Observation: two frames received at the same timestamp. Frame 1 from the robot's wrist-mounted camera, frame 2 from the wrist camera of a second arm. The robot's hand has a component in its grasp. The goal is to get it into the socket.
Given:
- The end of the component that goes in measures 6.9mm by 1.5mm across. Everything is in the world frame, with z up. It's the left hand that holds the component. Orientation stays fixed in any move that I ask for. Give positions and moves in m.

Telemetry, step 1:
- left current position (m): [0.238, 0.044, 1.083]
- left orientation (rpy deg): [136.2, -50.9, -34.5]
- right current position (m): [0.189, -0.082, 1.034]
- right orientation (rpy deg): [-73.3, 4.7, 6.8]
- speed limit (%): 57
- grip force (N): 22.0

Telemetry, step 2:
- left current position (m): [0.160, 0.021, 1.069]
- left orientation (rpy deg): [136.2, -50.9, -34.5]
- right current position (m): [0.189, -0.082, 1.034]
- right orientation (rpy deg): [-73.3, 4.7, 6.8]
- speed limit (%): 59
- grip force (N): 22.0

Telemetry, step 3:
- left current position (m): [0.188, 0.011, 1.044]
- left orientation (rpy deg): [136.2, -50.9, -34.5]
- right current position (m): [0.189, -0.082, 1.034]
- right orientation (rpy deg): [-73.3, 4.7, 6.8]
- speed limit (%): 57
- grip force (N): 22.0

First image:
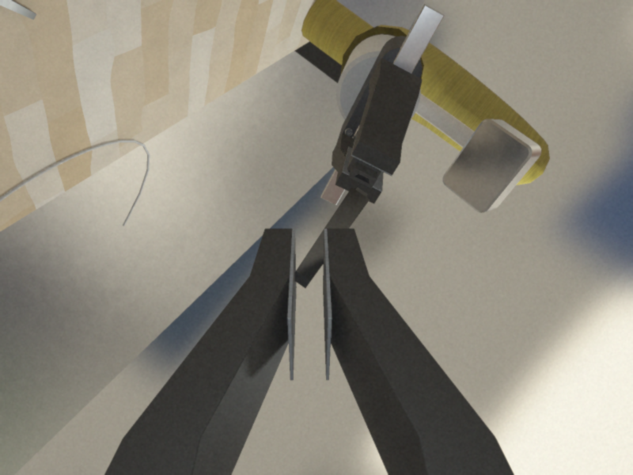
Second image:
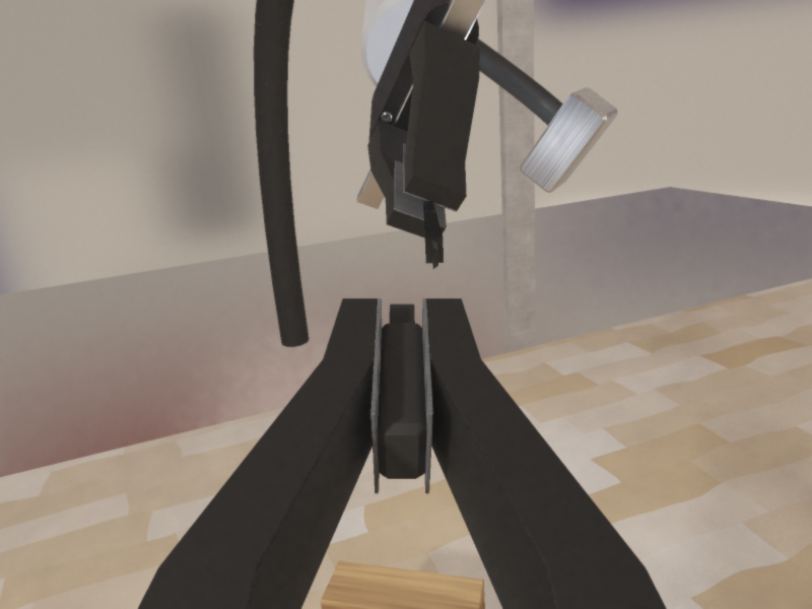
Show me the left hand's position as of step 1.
[0.238, 0.044, 1.083]
